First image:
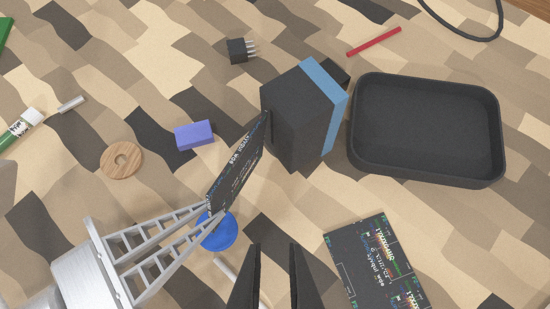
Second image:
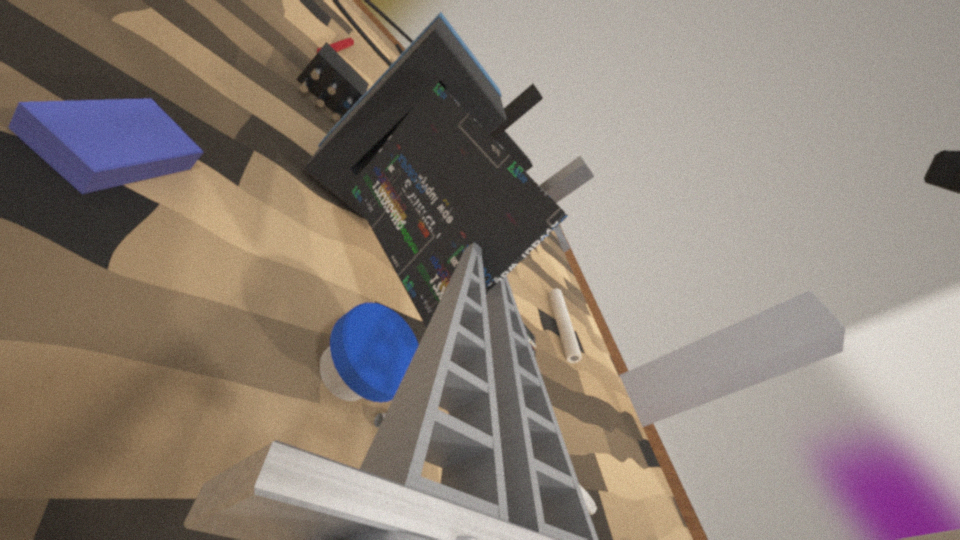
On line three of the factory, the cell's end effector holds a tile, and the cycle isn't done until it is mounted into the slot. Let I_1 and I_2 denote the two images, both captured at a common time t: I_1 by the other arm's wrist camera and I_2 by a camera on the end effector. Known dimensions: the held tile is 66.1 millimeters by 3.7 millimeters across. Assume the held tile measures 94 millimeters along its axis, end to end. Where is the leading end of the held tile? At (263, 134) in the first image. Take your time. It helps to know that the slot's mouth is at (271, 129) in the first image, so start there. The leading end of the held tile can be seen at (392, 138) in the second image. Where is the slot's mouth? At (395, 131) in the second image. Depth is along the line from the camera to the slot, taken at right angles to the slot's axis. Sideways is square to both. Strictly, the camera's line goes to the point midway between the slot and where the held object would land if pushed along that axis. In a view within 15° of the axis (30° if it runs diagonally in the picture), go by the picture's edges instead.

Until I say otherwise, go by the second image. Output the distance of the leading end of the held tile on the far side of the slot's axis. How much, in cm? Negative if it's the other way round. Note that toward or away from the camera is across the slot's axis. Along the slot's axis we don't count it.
-0.03

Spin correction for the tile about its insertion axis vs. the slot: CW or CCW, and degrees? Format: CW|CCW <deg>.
CW 2

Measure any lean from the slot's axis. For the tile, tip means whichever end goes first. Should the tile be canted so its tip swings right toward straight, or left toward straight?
Right

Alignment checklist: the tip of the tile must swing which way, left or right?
right

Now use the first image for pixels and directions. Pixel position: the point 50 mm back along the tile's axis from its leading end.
(237, 174)

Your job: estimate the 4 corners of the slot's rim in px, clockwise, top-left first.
(269, 108), (272, 112), (273, 146), (271, 143)

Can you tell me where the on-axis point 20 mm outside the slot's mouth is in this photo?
(254, 140)

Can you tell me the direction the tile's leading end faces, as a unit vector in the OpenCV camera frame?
[0.42, -0.71, 0.56]

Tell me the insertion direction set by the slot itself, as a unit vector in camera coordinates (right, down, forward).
[0.82, -0.53, 0.24]

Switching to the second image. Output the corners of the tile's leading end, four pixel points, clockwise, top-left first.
(435, 79), (440, 84), (354, 191), (348, 188)

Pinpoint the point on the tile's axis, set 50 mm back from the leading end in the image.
(440, 203)

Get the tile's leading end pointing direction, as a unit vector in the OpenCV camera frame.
[-0.50, -0.71, 0.50]

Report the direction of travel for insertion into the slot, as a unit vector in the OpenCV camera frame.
[-0.04, -0.64, 0.77]

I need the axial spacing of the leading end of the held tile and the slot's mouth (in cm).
1.00 cm

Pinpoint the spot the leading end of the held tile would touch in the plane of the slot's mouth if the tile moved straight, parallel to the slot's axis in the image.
(395, 131)

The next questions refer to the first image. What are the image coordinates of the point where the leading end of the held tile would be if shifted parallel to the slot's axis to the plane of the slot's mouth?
(271, 129)
